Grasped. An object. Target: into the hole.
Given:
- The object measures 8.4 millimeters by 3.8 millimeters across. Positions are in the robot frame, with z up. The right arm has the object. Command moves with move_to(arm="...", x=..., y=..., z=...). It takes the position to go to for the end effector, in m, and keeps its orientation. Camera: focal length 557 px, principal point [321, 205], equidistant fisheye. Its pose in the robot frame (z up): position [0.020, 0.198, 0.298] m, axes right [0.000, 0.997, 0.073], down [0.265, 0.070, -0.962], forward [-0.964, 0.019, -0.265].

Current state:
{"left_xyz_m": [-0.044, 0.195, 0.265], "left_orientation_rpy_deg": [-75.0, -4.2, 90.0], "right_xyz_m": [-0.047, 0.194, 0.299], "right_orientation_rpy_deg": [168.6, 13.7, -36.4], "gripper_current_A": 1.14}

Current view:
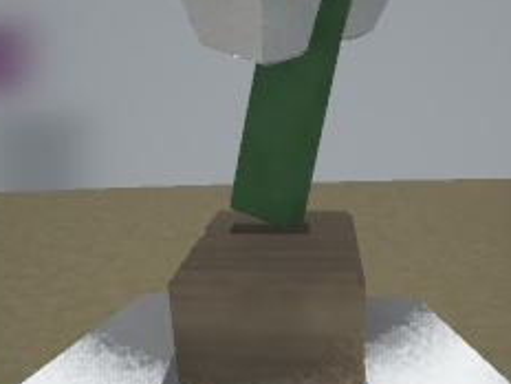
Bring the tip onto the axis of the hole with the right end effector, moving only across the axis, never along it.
move_to(arm="right", x=-0.048, y=0.194, z=0.299)
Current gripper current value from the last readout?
1.14 A
